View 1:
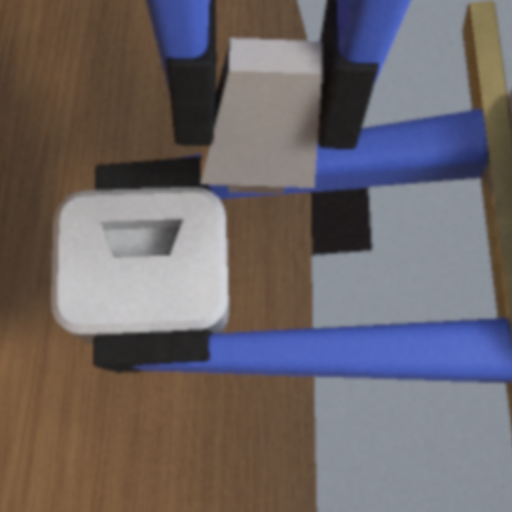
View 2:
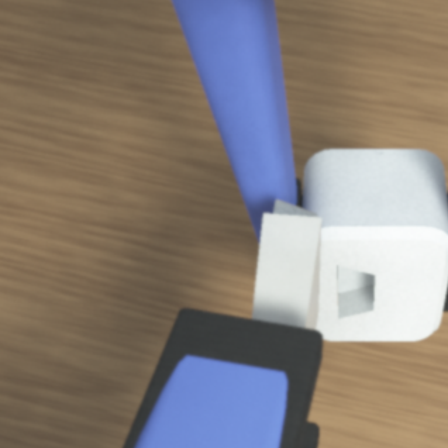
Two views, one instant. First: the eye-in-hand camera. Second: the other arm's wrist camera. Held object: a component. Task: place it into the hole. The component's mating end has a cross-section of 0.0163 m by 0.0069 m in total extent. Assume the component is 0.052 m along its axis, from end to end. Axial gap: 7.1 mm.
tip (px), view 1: (255, 177)
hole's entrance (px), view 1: (142, 238)
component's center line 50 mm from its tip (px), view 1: (274, 63)
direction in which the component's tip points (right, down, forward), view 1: [-0.04, 0.33, 0.94]
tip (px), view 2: (297, 235)
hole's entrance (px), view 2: (356, 293)
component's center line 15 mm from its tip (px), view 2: (288, 301)
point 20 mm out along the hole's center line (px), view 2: (356, 373)
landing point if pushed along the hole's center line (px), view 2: (299, 207)
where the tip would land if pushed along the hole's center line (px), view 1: (254, 187)
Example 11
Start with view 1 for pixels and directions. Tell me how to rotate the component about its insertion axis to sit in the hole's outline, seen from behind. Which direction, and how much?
Counterclockwise, 3 degrees
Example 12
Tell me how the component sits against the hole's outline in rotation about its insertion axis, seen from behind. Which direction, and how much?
Clockwise, 3 degrees
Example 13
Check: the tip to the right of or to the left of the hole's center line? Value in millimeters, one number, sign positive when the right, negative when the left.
25
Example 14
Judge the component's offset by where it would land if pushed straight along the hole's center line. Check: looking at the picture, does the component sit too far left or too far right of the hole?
Too far right
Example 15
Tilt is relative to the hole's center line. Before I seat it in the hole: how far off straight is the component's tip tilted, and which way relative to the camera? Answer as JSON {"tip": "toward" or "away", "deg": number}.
{"tip": "toward", "deg": 2}
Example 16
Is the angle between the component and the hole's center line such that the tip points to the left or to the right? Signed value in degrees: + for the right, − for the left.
-2
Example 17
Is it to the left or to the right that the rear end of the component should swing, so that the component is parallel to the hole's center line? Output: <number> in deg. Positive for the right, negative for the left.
-2
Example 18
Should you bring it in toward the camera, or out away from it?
In toward the camera
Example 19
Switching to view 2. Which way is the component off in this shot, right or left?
It's off to the left.
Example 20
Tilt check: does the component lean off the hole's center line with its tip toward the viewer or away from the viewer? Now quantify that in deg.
away, 2°
